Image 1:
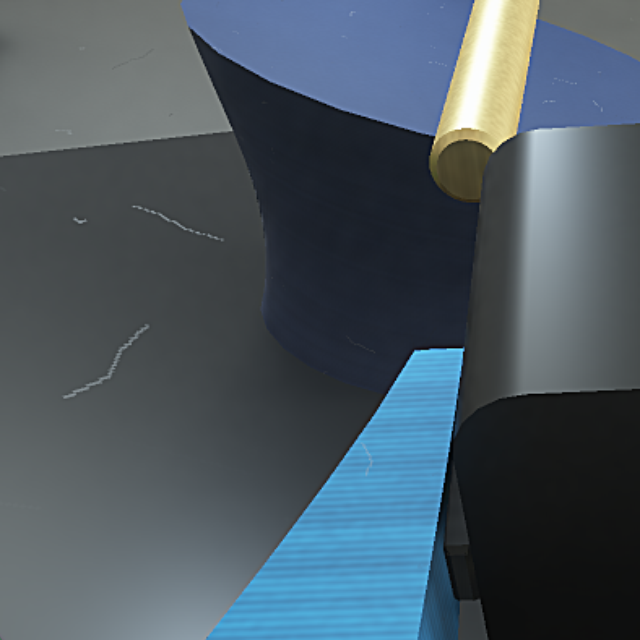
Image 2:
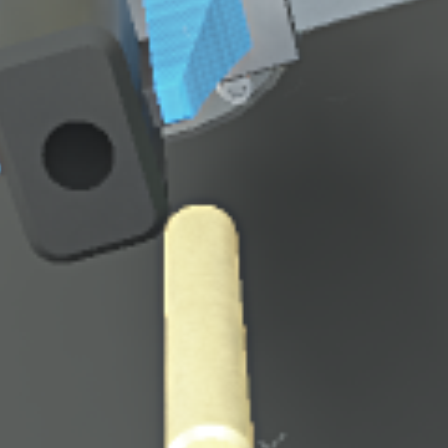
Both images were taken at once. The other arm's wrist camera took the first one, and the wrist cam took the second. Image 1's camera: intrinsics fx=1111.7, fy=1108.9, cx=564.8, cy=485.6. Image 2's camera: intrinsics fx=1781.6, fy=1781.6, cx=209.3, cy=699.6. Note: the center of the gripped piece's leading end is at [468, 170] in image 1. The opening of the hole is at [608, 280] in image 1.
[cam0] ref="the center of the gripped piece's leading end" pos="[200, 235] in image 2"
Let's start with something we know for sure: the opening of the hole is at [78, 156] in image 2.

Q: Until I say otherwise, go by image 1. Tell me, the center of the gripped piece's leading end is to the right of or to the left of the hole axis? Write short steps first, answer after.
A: Leading end at [468, 170], hole at [608, 280]
Gap along the axis ≈ 21.6 mm
Pushed straight in, it lands at [449, 322]
Its miss has a component of 156.6 px to the left
Scale that way ≈ 13.97 px/mm
Offset = 156.6 / 13.97 = 11.2 mm
=> left

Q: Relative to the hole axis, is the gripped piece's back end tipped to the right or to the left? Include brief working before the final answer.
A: Leading end at [468, 170]
30 mm back along its center line: [499, 34]
If it were straight, that would be at [487, 23]
The difference has a component of 12.5 px to the right
At about 9.49 px/mm, that's 12.5 / 9.49 = 1.3 mm
Its back end leans asin(1.3 / 30) = 2° that way, so its leading end points to the left
=> right

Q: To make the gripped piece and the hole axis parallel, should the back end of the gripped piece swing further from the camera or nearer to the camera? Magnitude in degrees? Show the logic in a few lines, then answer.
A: Leading end at [468, 170]
30 mm back along its center line: [499, 34]
If it were straight, that would be at [487, 23]
The difference has a component of 10.4 px further from the camera
At about 9.36 px/mm, that's 10.4 / 9.36 = 1.1 mm
Its back end leans asin(1.1 / 30) = 2° that way, so its leading end points nearer to the camera
=> 2° nearer

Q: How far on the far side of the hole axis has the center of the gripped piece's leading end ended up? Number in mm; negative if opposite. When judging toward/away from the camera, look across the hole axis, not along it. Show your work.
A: Image 1: leading end at [468, 170], hole at [608, 280]
Image 2: leading end at [200, 235], hole at [78, 156]
Let g be the gap along the axis, d the offset away from image 1's camera, and s the offset to the right in image 1
s ≈ -11.2 mm
In image 1 it looks 9.9 mm out along the axis: 0.58 g - 0.81 d - 0.1 s = 9.9
In image 2 it looks 6.9 mm out along the axis: 0.36 g + 0.84 d + 0.41 s = 6.9
Solving: g = 21.4 mm, d = 4.5 mm
=> 4.5
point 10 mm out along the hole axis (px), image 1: [605, 204]
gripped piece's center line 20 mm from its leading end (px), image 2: [204, 337]
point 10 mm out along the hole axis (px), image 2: [77, 192]
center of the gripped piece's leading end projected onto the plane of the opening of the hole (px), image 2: [191, 153]
